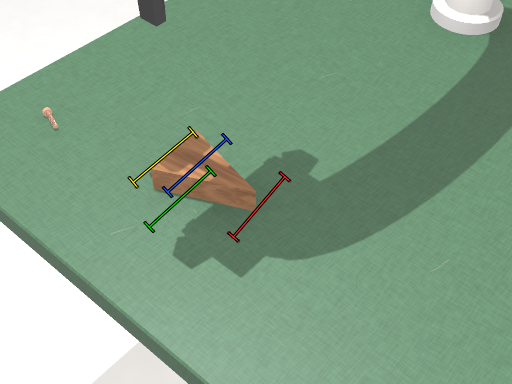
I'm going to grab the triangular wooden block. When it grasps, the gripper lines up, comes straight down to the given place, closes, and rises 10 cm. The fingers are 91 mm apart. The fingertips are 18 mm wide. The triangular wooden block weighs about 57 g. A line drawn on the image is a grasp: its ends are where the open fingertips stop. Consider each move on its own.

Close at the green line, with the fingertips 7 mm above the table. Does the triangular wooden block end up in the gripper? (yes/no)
no

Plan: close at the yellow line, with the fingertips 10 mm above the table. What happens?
The fingers miss it, and close on air.
